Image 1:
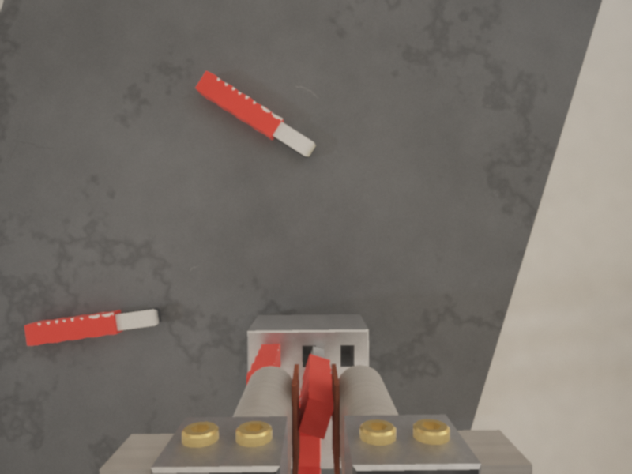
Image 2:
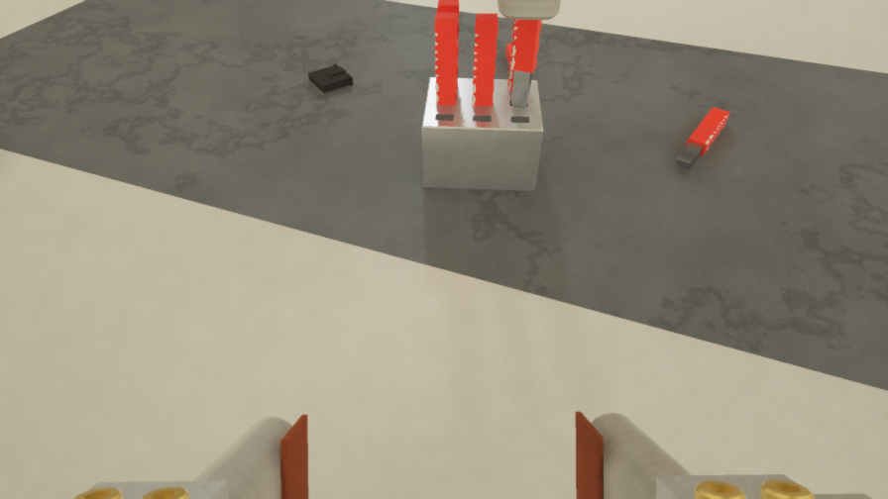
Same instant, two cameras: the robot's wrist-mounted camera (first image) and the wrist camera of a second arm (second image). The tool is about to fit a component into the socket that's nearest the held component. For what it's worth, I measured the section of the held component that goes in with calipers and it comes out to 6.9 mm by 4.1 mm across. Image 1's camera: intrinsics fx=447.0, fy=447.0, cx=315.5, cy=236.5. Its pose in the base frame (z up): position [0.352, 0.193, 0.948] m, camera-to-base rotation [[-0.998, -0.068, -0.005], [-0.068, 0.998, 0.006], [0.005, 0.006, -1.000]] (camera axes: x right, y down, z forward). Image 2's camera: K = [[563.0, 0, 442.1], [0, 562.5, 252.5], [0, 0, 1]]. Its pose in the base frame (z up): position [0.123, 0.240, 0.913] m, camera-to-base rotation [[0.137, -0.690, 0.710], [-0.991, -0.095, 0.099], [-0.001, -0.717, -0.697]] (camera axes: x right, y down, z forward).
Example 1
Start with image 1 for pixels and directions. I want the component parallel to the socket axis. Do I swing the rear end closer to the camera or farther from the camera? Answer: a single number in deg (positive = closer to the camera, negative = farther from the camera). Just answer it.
0
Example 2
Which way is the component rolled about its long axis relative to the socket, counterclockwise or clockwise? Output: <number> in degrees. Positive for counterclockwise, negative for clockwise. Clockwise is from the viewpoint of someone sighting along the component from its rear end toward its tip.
-18
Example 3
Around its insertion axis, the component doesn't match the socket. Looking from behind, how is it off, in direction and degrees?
Clockwise by 18°
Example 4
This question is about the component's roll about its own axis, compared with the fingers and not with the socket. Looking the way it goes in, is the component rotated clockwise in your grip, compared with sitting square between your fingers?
Yes
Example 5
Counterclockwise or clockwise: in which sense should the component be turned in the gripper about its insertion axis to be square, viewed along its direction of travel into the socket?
Counterclockwise
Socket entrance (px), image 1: (309, 356)
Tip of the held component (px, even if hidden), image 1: (315, 355)
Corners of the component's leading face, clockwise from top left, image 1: (313, 347), (322, 350), (317, 364), (309, 361)
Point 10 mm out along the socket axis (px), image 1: (308, 364)
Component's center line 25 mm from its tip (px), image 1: (315, 378)
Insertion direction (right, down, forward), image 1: [0.00, -0.01, 1.00]
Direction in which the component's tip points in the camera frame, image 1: [0.00, -0.01, 1.00]
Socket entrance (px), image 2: (518, 103)
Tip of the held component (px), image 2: (519, 105)
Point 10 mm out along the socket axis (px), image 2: (521, 82)
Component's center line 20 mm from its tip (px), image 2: (524, 62)
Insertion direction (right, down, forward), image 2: [0.00, 0.72, 0.70]
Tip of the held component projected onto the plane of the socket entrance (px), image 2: (519, 105)
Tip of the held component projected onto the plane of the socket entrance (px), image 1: (315, 355)
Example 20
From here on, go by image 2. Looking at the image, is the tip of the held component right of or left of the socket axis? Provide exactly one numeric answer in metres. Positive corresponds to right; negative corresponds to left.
0.000
